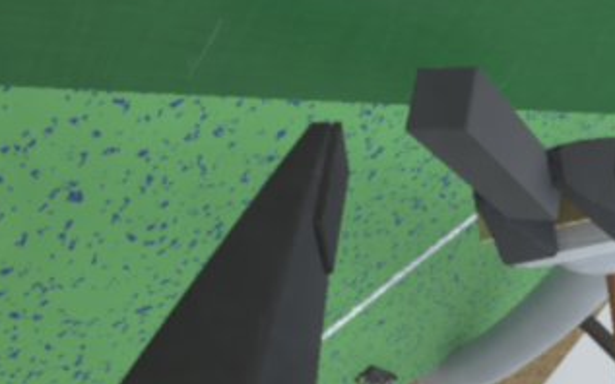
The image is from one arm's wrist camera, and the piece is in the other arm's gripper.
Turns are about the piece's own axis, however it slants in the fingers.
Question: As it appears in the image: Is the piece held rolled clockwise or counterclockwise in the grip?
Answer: clockwise
